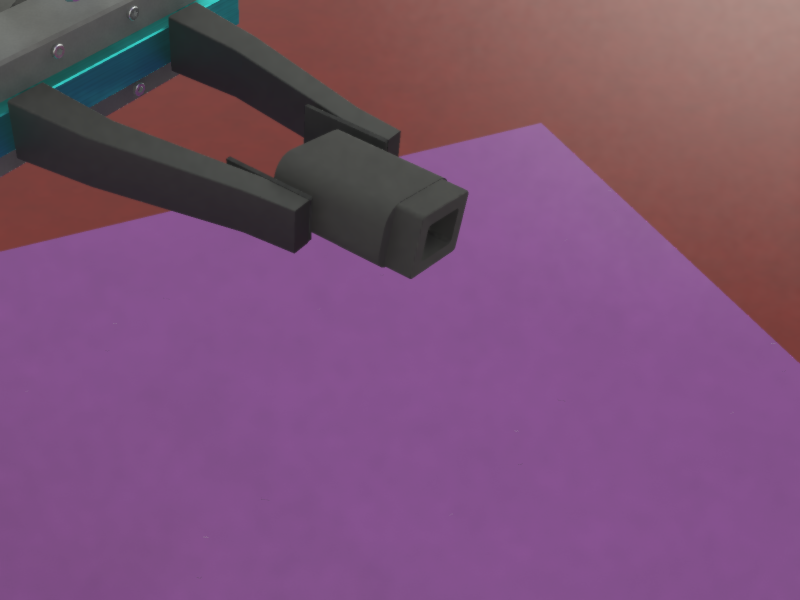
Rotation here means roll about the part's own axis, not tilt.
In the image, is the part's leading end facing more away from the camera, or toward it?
toward

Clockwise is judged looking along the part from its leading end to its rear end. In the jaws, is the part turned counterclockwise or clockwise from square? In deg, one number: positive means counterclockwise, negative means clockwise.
-10.9

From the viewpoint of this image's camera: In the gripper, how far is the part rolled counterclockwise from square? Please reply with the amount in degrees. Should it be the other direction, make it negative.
-10.9

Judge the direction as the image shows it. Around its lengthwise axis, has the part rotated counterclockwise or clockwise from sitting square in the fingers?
clockwise
